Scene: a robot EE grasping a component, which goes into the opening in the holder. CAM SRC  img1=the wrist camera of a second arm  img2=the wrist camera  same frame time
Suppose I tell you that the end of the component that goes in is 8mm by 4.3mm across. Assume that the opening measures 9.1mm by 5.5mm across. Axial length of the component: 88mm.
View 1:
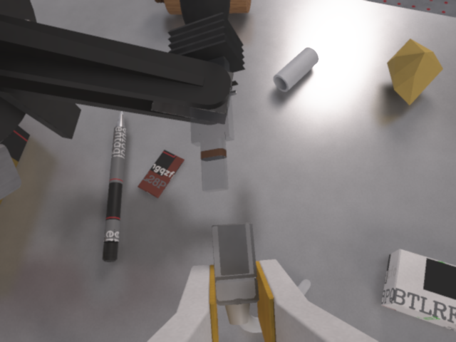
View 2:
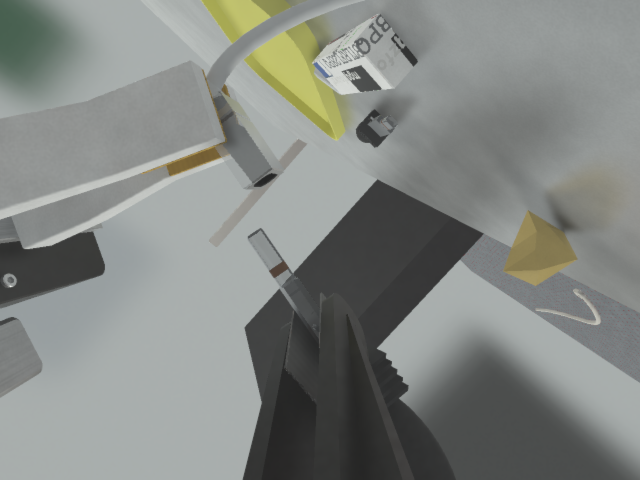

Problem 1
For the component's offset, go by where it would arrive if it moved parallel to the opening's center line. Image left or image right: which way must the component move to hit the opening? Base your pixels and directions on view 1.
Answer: Image right
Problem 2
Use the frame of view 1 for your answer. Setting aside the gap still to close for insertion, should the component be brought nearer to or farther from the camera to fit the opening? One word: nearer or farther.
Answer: farther
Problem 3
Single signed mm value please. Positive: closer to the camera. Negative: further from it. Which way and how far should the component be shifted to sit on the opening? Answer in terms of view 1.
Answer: -9.7
